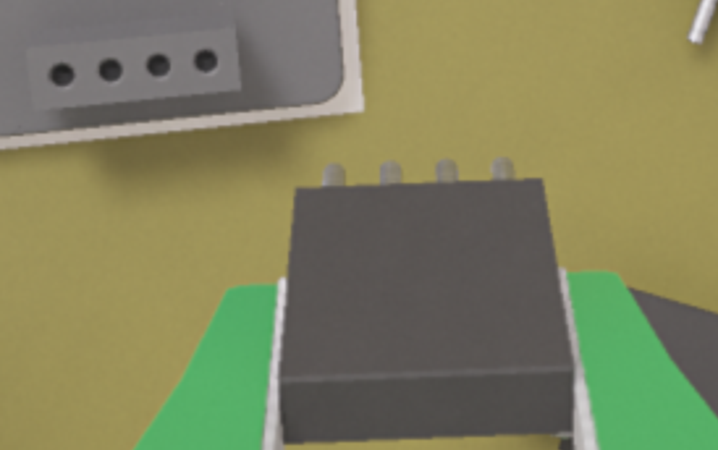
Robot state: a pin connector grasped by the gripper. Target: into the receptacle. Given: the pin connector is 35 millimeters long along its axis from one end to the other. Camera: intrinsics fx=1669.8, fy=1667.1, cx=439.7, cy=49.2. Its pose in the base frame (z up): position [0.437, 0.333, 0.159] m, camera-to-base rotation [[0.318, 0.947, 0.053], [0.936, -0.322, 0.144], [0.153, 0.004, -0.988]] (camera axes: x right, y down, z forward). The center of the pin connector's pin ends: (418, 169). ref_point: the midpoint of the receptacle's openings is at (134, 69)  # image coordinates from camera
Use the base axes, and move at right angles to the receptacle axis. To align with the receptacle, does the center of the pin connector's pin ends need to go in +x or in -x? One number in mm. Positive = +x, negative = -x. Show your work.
Move right ≈ -25.5 mm, along [0.29, 0.96, -0.01]
Move down in the image ≈ -3.1 mm, along [0.94, -0.29, -0.20]
x: -25.5 × 0.29 + -3.1 × 0.94 = -10.3 mm
Answer: -10.3
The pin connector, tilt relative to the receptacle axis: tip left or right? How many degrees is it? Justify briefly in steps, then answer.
Tip at (418, 169)
30 mm back along its center line: (426, 368)
If it were straight, that would be at (482, 279)
The difference has a component of 53.6 px left
At about 13.32 px/mm, that's 53.6 / 13.32 = 4.0 mm
Its rear end leans asin(4.0 / 30) = 8° that way, so its tip points right
Answer: 8° right
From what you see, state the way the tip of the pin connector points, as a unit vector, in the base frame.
[-0.37, 0.24, -0.90]
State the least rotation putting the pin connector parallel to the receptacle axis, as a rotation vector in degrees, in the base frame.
[-11, -11, 2]
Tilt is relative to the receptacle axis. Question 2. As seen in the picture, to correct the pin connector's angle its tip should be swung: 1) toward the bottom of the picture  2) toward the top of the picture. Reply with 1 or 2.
1
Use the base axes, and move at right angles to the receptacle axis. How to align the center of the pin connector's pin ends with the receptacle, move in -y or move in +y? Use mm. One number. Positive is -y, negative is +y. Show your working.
Move right ≈ -25.5 mm, along [0.29, 0.96, -0.01]
Move down in the image ≈ -3.1 mm, along [0.94, -0.29, -0.20]
y: -25.5 × 0.96 + -3.1 × -0.29 = -23.6 mm
Answer: +23.6
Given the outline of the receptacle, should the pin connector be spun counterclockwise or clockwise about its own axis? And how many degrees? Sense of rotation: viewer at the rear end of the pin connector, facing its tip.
1° counterclockwise
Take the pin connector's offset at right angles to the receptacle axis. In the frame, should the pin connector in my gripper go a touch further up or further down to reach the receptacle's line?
up
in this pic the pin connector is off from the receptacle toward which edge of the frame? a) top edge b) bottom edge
b
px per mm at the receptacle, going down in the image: 9.1
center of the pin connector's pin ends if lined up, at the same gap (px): (132, 148)
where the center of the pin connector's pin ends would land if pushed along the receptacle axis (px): (371, 88)
